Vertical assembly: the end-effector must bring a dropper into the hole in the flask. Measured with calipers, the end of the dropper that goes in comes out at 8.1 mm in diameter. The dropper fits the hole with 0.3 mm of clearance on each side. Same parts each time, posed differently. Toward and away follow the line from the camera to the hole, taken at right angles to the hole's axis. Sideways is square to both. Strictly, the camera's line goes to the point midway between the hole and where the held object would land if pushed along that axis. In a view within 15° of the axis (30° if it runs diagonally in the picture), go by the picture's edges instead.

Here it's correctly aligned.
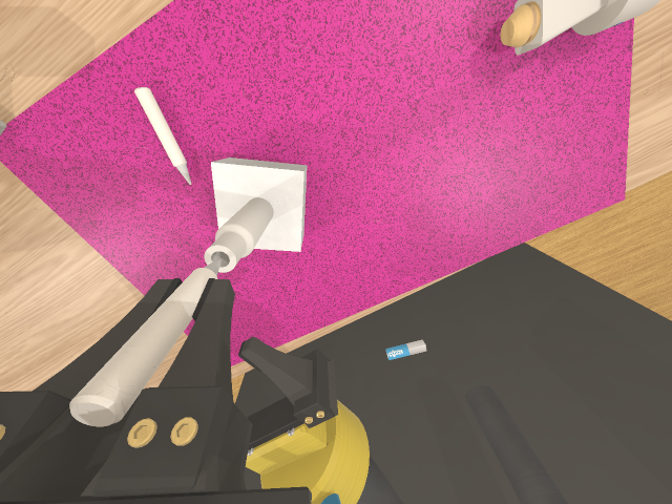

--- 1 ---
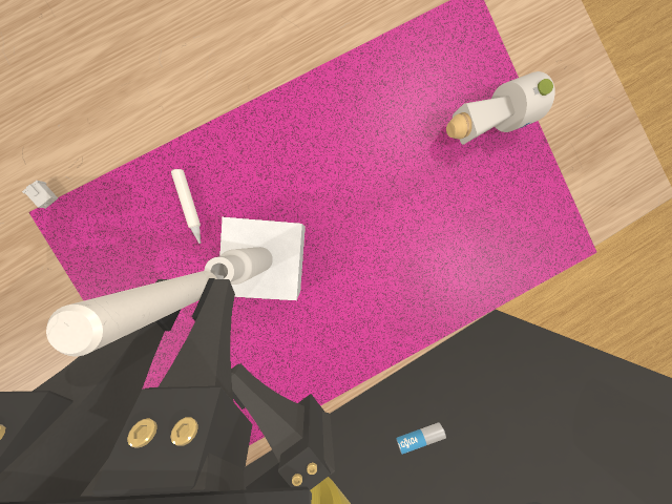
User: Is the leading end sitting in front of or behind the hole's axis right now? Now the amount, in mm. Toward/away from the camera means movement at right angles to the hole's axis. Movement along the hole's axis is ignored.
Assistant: in front, 2.6 mm

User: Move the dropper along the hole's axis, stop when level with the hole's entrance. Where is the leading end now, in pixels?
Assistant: x=226, y=275

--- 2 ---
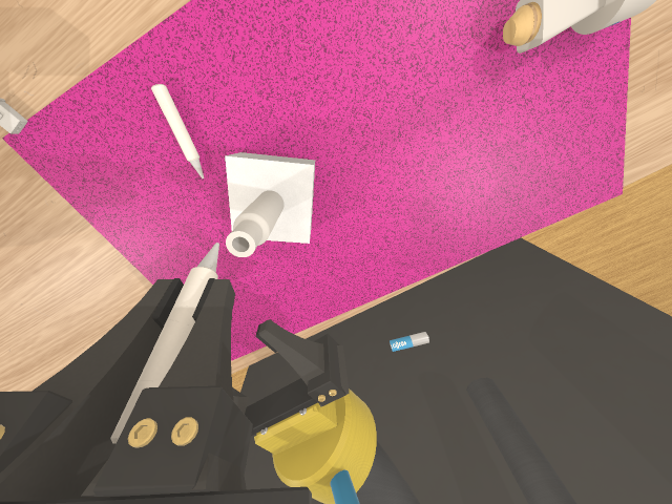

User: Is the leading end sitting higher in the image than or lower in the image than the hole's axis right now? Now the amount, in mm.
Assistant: higher, 6.0 mm

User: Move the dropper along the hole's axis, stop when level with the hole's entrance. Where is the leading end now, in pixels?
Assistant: x=226, y=234

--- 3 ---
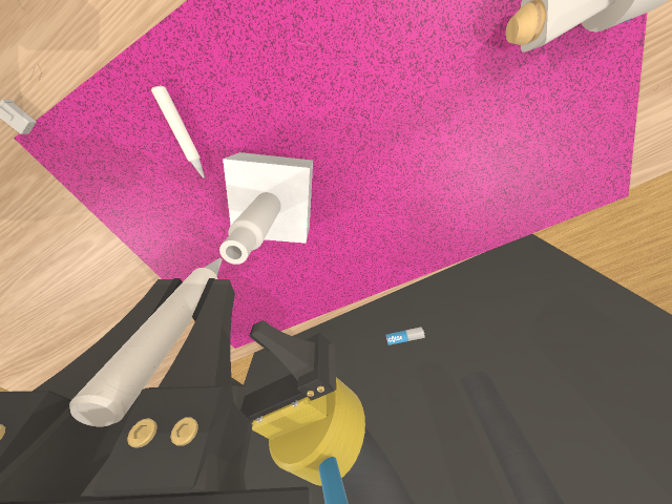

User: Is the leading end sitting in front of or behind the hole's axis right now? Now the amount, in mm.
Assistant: in front, 3.4 mm

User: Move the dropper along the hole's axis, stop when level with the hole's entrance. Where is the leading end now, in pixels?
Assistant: x=231, y=245

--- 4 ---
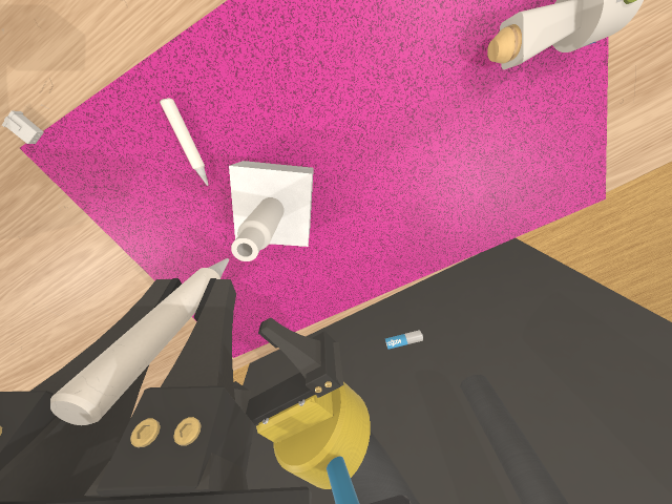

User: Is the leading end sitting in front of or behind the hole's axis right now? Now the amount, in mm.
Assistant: in front, 3.0 mm

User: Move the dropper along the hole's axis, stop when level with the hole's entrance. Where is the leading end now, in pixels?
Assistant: x=240, y=242

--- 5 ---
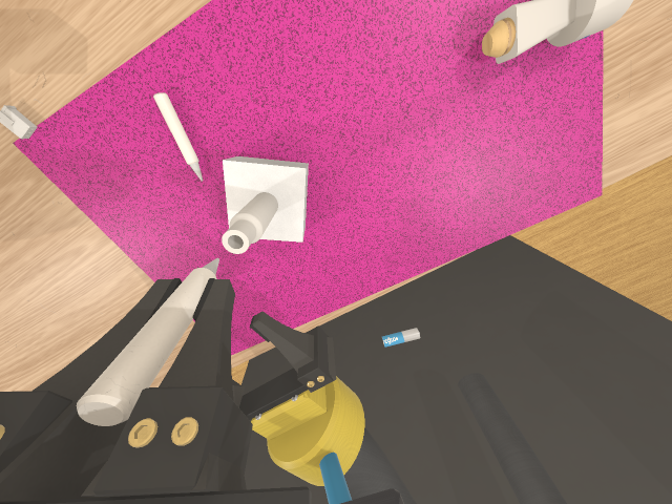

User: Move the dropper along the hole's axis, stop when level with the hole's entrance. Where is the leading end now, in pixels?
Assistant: x=233, y=241

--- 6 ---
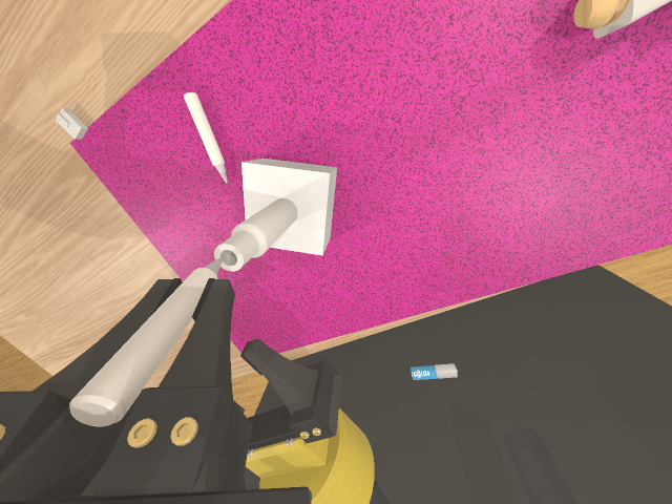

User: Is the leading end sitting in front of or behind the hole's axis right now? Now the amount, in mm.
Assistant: behind, 3.3 mm

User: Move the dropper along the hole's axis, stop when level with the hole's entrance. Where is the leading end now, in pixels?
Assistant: x=221, y=258

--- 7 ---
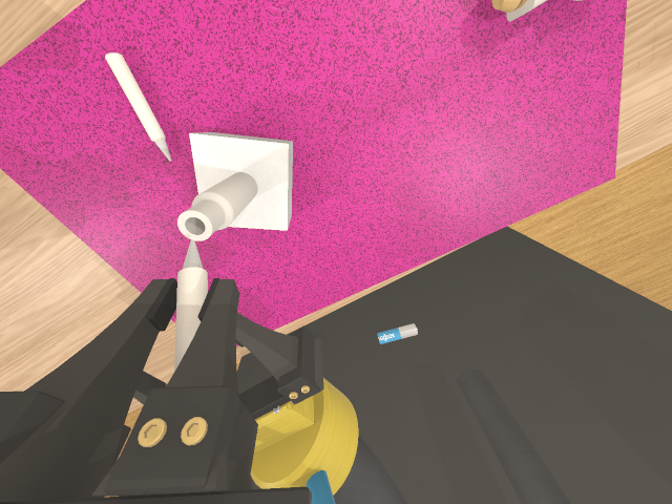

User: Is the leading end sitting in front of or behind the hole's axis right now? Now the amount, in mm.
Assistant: behind, 3.3 mm

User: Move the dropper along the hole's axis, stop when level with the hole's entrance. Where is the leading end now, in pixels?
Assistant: x=197, y=236
